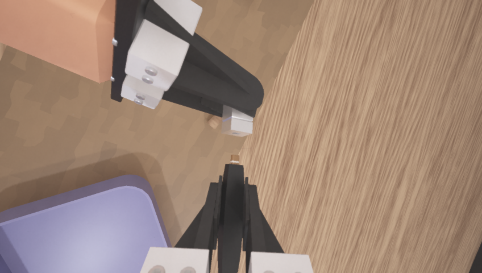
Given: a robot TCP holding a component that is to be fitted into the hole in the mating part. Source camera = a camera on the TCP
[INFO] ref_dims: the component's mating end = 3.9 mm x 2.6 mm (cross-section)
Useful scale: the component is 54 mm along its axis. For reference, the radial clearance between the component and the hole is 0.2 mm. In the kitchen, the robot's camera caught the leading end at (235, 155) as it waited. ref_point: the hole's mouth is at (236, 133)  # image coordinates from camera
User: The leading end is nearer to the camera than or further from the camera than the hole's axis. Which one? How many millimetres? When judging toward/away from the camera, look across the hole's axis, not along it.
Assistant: Can't tell exactly from this view: somewhere between 7.0 mm nearer and 3.0 mm further. A closer look or another angle would help.

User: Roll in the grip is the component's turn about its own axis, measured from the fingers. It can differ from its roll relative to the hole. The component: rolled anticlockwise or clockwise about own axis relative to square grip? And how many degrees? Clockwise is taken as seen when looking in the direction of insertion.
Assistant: Hard to tell from this view: somewhere between 83° clockwise and 23° clockwise. I'd look again from closer, or from another side.

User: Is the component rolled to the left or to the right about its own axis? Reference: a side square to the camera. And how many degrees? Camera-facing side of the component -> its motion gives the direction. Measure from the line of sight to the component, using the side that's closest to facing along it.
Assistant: Unclear from this view: probably between 13° right and 72° right. I'd look again from closer, or from another side.

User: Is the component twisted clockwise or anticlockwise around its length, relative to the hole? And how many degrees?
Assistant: Unclear from this view: probably between 23° clockwise and 36° anticlockwise. A closer look or another angle would help.
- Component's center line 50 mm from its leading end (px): (228, 264)
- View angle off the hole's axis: 77°
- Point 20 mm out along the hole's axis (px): (234, 173)
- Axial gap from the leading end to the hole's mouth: 11.1 mm
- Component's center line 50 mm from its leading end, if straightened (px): (228, 264)
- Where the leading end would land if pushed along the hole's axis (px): (236, 133)
